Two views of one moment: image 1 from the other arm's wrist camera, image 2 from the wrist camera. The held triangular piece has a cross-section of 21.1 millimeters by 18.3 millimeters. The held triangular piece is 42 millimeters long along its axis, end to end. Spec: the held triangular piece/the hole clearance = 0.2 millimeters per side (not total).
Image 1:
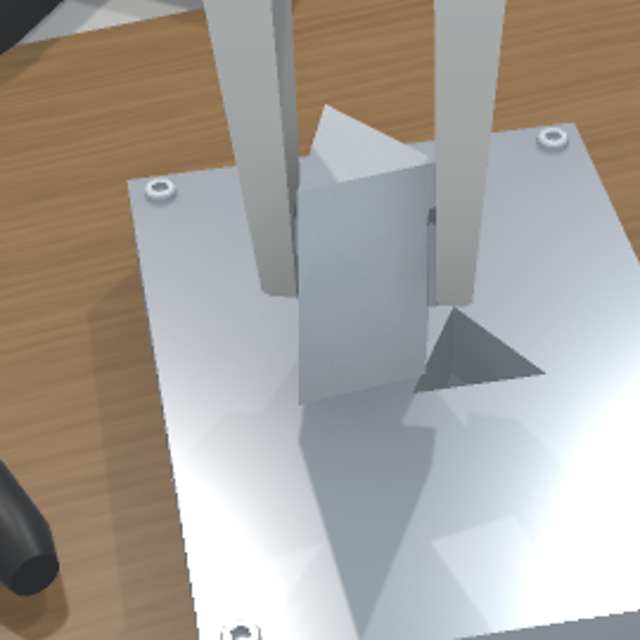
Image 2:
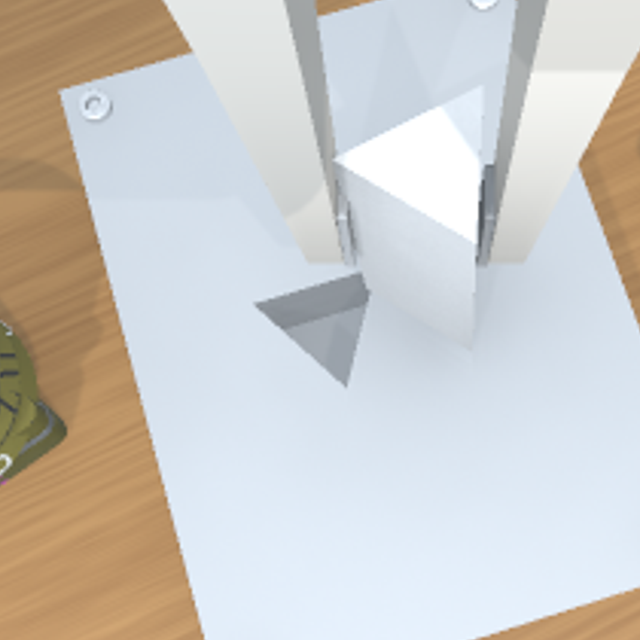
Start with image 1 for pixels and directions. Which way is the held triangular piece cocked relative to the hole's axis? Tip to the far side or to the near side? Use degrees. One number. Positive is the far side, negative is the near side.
0
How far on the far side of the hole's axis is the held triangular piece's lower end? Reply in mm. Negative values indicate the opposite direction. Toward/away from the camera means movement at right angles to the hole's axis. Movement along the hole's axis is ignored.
-2.8
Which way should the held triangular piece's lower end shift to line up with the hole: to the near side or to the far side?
Far side
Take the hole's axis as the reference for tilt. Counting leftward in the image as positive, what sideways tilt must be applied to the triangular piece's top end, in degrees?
2°
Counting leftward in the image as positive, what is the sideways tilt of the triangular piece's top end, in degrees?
-2°
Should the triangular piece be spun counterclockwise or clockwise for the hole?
Clockwise
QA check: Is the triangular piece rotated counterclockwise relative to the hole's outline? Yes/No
Yes
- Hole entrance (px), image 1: [470, 357]
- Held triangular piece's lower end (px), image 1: [349, 364]
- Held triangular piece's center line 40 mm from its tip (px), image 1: [353, 161]
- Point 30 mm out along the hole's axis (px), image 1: [475, 209]
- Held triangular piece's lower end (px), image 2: [438, 290]
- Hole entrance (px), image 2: [325, 319]
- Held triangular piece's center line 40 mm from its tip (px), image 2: [430, 169]
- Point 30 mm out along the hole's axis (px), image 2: [301, 241]
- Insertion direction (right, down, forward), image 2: [0.01, 0.18, 0.98]
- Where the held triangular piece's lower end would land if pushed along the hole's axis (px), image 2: [438, 292]
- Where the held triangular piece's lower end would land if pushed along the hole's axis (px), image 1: [349, 369]
